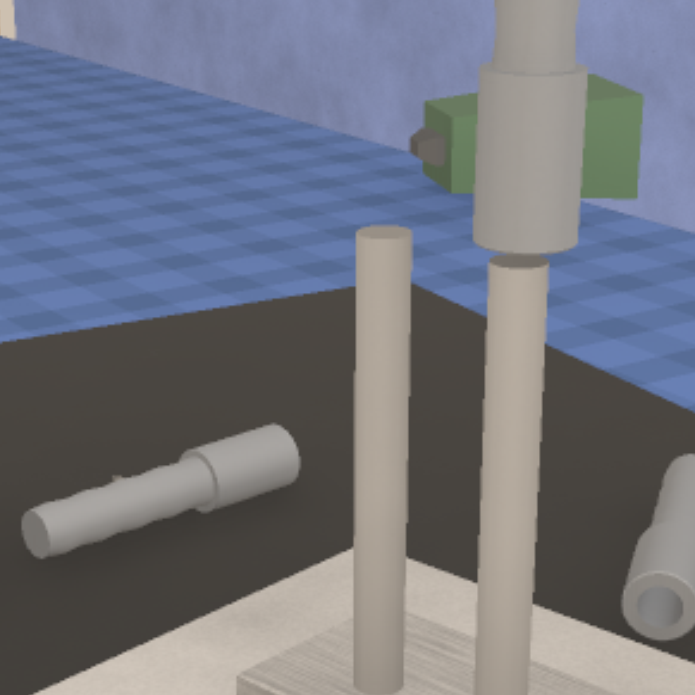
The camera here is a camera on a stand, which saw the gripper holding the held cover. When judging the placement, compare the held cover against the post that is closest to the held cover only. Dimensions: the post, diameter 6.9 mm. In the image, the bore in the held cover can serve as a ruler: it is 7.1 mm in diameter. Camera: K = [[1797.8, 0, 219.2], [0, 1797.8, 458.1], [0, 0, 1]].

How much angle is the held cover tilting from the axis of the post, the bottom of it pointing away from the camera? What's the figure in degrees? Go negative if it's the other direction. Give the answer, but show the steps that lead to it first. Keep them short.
Bottom at (524, 242)
20 mm back along its center line: (533, 68)
If it were straight, that would be at (532, 69)
The difference has a component of 0.4 px away from the camera
At about 1.48 px/mm, that's 0.4 / 1.48 = 0.3 mm
Its rear end leans asin(0.3 / 20) = 1° that way, so its bottom points towards the camera
Answer: -1
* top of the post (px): (519, 260)
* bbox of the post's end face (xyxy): [489, 253, 548, 268]
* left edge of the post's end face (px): (489, 260)
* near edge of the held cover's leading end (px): (524, 255)
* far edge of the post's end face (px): (519, 253)
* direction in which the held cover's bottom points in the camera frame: [0.01, 0.93, 0.36]
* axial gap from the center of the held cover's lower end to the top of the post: 2.0 mm
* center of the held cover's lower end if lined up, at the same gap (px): (519, 244)
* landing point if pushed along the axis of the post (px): (524, 259)
